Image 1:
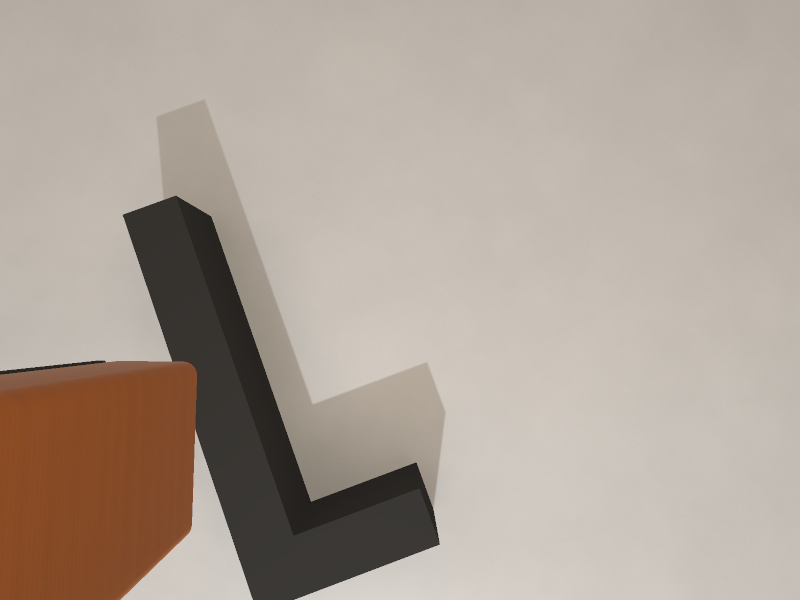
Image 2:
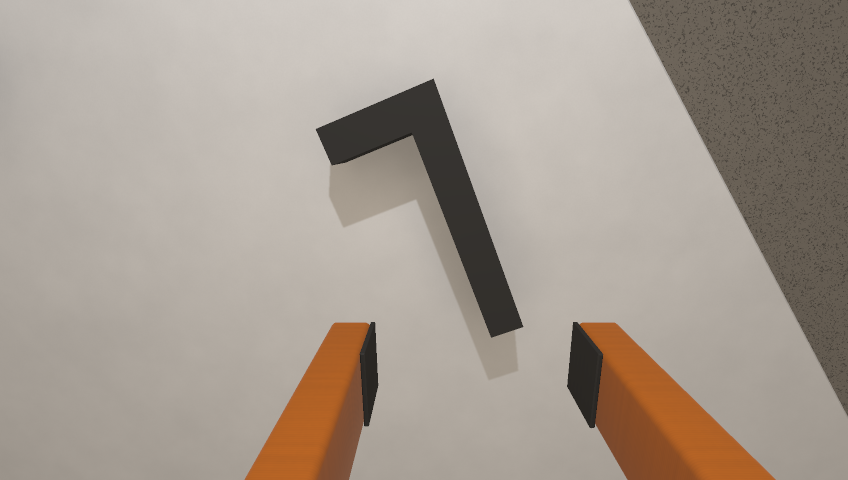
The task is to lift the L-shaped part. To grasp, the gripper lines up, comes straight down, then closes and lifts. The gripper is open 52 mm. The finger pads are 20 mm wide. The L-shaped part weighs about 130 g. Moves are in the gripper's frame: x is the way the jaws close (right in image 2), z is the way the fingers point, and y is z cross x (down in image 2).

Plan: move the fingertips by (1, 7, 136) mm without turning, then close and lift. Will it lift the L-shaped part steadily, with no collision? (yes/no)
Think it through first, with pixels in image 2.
Open fingertips: (411, 247) and (493, 246)
Their height above the table: 21 mm
Way in: a finger hits the L-shaped part at (497, 254).
Answer: no

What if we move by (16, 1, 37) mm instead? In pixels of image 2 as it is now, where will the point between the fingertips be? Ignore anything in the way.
(506, 303)

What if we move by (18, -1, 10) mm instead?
(529, 332)

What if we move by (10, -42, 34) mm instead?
(494, 185)

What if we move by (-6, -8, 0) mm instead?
(448, 327)
